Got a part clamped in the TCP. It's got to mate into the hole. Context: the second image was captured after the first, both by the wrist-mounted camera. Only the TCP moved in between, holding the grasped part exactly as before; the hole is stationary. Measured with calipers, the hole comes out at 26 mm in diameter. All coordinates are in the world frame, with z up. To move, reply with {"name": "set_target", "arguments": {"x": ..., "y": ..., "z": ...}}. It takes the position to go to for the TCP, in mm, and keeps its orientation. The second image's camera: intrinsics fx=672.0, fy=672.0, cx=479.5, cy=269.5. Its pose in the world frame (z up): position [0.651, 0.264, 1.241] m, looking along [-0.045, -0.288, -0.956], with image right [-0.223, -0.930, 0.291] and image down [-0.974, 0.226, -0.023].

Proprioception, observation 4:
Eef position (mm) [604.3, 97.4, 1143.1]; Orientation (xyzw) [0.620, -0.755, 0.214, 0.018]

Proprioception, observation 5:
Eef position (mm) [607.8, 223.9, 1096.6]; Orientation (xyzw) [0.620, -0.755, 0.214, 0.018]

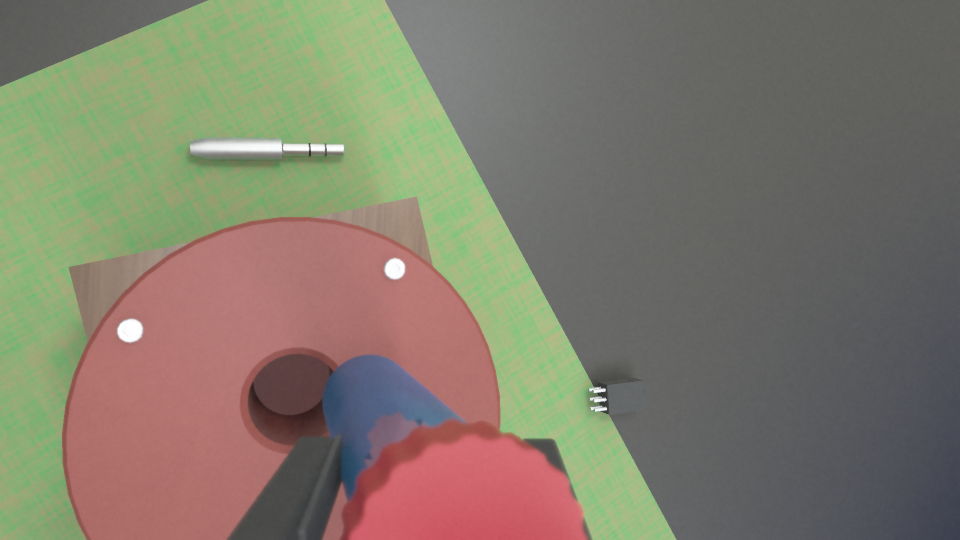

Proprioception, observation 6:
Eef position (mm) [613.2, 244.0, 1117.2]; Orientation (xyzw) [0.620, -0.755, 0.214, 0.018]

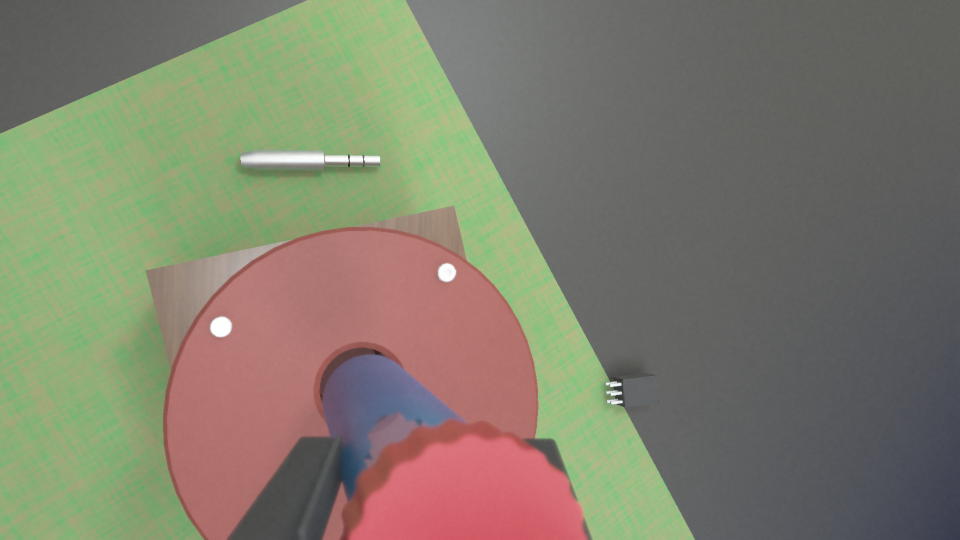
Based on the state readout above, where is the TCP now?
[613.2, 244.0, 1117.2]
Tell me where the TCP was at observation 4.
[604.3, 97.4, 1143.1]
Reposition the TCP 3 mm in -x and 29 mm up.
{"name": "set_target", "arguments": {"x": 610.2, "y": 244.0, "z": 1146.2}}
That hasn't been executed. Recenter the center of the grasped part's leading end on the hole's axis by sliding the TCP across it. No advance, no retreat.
{"name": "set_target", "arguments": {"x": 611.8, "y": 242.9, "z": 1117.2}}
